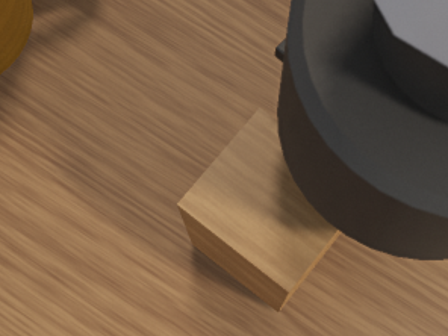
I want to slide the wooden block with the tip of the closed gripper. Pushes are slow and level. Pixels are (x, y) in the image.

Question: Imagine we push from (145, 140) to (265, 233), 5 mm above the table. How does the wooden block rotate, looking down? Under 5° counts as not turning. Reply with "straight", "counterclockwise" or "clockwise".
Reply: straight
